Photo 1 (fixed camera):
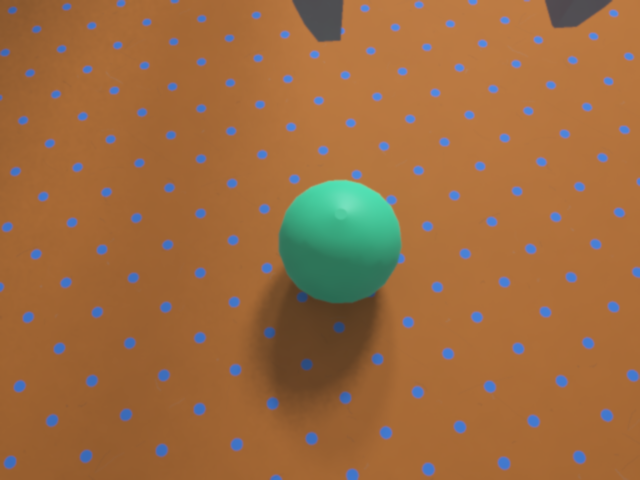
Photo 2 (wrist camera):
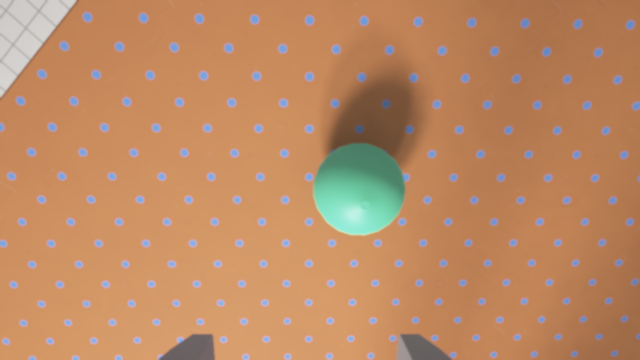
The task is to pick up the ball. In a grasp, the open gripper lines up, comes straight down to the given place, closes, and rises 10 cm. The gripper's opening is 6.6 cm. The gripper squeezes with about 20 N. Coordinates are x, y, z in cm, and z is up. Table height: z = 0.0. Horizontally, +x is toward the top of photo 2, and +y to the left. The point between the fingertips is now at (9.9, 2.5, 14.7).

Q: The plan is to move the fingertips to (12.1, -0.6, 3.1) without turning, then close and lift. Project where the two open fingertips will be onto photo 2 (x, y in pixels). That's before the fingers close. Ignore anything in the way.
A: (304, 188) and (408, 189)

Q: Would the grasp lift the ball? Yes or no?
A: Yes
